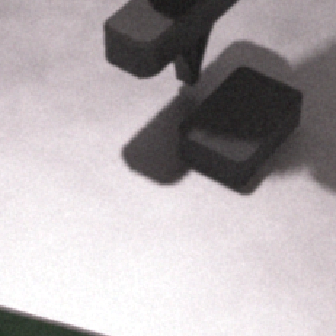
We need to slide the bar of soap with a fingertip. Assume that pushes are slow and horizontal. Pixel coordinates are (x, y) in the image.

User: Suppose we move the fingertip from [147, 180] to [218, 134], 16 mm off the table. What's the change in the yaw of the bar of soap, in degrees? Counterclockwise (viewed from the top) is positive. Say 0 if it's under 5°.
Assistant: 0

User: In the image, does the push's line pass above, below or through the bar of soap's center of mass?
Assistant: Through it

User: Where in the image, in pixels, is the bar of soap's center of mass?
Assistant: [240, 124]

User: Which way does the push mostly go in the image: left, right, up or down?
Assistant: right
